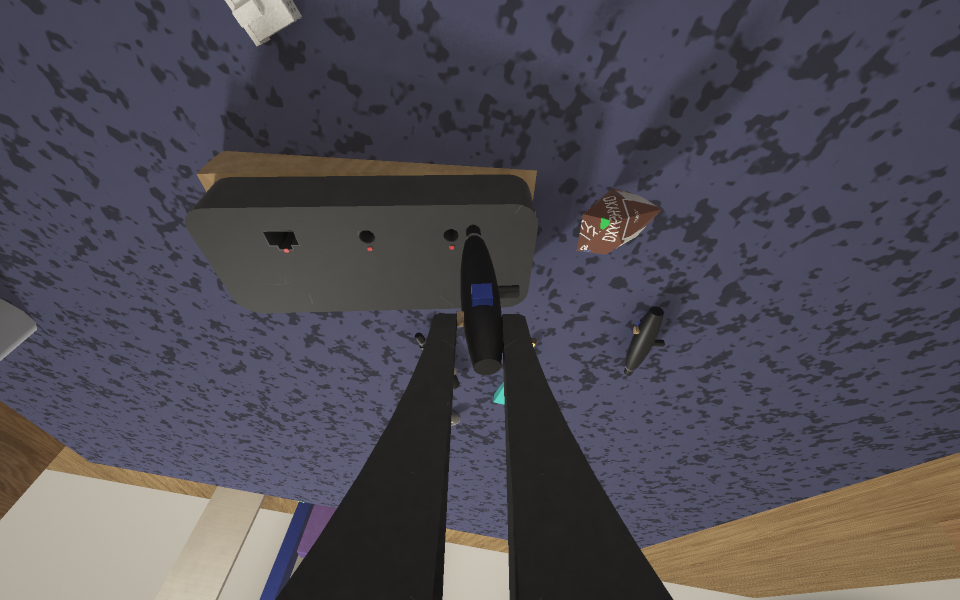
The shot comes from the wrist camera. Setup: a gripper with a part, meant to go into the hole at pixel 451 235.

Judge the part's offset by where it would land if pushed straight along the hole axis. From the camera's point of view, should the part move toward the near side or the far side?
Toward the far side.
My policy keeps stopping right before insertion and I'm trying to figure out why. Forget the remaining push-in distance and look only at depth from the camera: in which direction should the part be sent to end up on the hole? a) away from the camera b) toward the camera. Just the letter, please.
a
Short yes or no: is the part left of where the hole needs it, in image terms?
No
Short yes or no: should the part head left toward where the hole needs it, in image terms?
Yes
